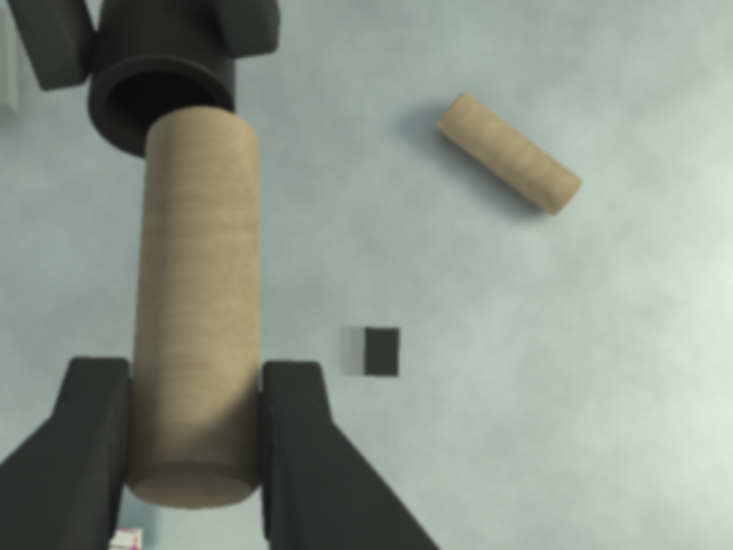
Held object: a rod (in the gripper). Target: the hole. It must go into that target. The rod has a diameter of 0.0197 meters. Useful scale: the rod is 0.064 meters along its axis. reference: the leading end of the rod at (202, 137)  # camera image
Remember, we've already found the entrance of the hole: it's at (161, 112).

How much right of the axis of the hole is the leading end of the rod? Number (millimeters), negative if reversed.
7.6
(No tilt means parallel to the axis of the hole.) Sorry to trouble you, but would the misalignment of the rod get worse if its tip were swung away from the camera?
No
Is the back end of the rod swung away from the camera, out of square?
Yes
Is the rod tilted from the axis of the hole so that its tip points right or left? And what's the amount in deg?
left, 0.6°
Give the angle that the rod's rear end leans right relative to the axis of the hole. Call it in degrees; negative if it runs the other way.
0.6
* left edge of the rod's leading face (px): (154, 135)
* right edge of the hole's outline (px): (217, 116)
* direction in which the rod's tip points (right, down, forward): [-0.01, -0.86, 0.52]
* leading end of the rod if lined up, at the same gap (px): (159, 136)
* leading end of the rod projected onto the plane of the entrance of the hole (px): (203, 114)
